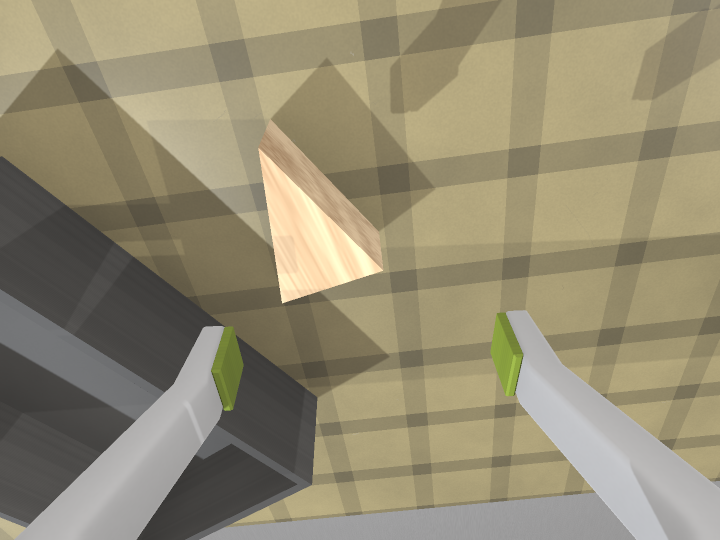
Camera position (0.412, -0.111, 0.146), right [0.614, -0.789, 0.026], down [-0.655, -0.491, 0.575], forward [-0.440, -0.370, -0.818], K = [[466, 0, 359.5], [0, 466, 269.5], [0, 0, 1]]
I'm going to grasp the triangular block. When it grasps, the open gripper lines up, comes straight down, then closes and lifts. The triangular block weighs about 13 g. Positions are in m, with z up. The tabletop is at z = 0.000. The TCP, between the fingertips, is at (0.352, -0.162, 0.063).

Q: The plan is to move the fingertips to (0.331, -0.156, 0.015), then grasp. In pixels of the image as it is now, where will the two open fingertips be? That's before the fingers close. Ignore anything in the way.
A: (217, 274) and (398, 265)

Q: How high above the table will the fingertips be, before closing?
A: 0.015 m

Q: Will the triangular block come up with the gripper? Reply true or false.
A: true

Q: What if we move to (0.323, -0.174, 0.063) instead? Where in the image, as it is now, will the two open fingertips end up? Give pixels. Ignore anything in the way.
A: (223, 423) and (443, 412)

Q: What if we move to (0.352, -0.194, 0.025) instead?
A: (343, 307) and (528, 297)

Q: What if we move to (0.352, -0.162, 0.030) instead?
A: (260, 267) and (466, 257)

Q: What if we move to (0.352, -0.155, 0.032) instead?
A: (235, 261) and (448, 250)
